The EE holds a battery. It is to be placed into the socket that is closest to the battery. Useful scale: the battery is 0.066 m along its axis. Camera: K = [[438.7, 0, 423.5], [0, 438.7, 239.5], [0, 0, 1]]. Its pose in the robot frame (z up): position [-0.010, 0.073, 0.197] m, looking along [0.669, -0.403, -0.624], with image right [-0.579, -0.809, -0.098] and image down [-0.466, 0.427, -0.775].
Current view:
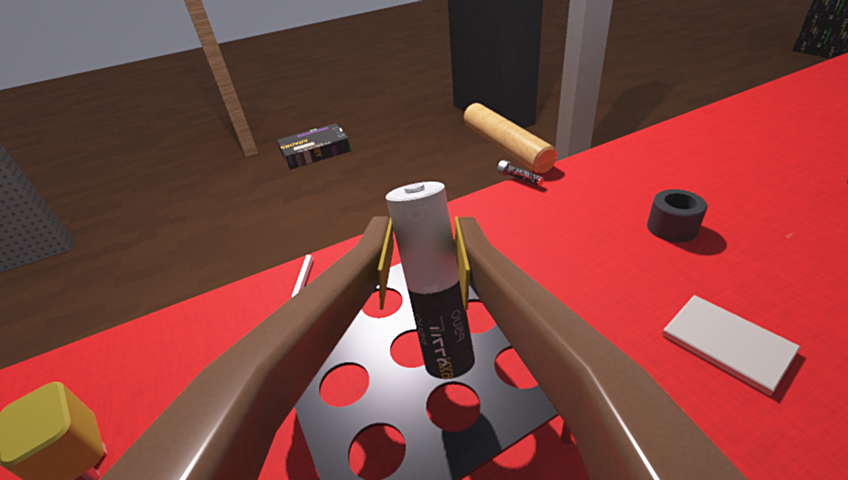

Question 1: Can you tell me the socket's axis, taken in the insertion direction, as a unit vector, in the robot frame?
[0.00, 0.00, -1.00]
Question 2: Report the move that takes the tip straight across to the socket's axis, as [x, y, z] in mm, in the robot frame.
[-4.4, 3.5, 0.0]
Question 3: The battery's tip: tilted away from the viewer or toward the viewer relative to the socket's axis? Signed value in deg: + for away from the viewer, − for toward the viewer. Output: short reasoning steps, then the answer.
Tip at [450, 363]
50 mm back along its center line: [423, 235]
If it were straight, that would be at [439, 259]
The difference has a component of 31.9 px away from the viewer
At about 2.1 px/mm, that's 31.9 / 2.1 = 15.2 mm
Its upper end leans asin(15.2 / 50) = 18° that way, so its tip points toward the viewer
Answer: -18
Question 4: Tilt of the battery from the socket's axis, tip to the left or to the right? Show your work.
Tip at [450, 363]
50 mm back along its center line: [423, 235]
If it were straight, that would be at [439, 259]
The difference has a component of 13.7 px to the left
At about 3.29 px/mm, that's 13.7 / 3.29 = 4.2 mm
Its upper end leans asin(4.2 / 50) = 5° that way, so its tip points to the right
Answer: Right
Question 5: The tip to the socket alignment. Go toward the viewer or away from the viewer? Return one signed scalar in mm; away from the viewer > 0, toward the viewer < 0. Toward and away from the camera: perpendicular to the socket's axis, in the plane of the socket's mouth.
-5.6
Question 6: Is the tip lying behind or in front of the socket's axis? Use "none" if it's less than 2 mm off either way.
Behind
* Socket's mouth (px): [453, 405]
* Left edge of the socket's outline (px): [425, 407]
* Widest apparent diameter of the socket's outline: 55 px
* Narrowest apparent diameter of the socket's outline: 50 px
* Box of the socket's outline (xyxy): [426, 381, 480, 431]
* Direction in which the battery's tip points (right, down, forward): [0.19, 0.92, 0.35]
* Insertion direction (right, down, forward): [0.10, 0.77, 0.62]
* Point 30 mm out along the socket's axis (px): [448, 356]
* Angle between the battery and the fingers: 90 deg
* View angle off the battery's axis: 53 deg
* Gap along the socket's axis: 18.5 mm
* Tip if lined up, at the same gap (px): [450, 376]
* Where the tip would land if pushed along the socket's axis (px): [452, 391]
